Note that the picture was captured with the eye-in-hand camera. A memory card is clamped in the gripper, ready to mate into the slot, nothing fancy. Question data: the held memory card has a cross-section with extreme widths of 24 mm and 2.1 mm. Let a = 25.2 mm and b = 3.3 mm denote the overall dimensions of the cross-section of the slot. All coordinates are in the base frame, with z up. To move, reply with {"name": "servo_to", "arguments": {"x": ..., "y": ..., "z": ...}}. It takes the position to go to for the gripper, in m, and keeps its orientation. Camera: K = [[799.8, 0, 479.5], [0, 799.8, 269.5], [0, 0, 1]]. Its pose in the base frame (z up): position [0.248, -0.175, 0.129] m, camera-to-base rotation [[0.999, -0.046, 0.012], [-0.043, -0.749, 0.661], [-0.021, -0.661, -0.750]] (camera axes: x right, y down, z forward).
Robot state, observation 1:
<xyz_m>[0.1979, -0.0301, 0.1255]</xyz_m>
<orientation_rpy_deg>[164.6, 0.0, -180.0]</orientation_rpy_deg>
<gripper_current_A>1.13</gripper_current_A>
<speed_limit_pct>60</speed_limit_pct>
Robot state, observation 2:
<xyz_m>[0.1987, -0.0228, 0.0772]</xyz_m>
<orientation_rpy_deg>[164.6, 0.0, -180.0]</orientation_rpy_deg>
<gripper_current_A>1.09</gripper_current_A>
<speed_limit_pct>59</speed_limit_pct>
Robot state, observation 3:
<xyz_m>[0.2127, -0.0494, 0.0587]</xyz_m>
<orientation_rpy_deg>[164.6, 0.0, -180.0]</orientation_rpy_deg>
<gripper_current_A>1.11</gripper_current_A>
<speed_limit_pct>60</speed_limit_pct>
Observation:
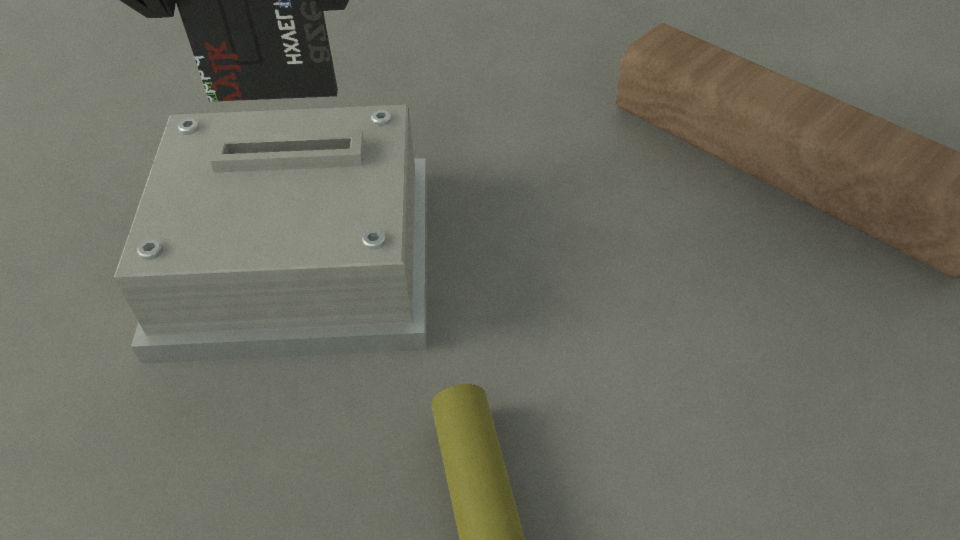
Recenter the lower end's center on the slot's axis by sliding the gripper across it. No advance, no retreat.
{"name": "servo_to", "arguments": {"x": 0.2129, "y": -0.0497, "z": 0.0587}}
